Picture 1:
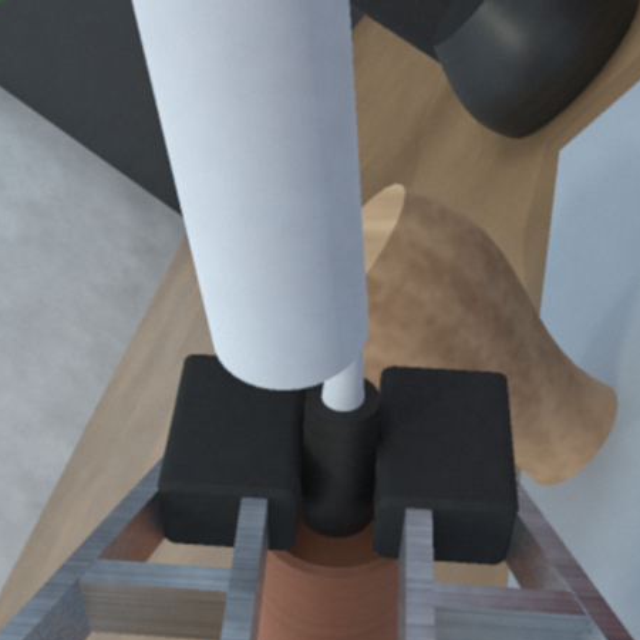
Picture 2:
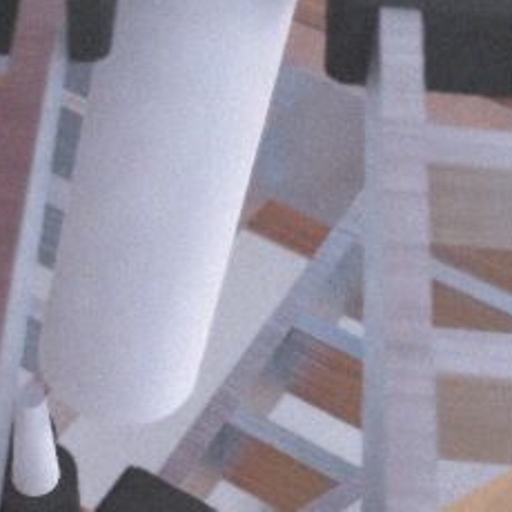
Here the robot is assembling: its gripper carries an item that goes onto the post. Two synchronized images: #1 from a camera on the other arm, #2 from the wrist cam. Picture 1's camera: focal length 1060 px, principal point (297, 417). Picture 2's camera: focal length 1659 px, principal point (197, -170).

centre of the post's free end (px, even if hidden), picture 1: (348, 307)
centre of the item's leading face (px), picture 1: (290, 331)
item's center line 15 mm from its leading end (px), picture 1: (264, 152)
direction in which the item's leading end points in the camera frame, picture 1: [0.09, 0.60, 0.79]
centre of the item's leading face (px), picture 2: (116, 363)
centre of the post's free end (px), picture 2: (30, 396)
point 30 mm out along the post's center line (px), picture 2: (6, 49)
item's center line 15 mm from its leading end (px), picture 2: (156, 189)
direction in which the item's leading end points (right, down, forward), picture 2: [-0.19, 0.86, 0.48]
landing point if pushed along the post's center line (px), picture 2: (117, 373)
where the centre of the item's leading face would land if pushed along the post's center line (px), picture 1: (290, 344)
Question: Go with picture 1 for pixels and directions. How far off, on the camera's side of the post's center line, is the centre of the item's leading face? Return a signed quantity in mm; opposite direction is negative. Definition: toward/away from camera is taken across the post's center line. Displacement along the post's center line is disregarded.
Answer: 4.3
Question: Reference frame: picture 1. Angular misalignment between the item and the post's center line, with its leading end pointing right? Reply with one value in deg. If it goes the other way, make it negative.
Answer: 6
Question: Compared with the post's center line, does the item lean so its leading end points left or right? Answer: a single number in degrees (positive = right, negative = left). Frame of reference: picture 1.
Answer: 6
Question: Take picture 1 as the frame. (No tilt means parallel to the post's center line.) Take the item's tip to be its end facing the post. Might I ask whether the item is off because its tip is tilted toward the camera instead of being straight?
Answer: No
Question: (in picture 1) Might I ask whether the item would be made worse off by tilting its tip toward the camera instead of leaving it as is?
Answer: No
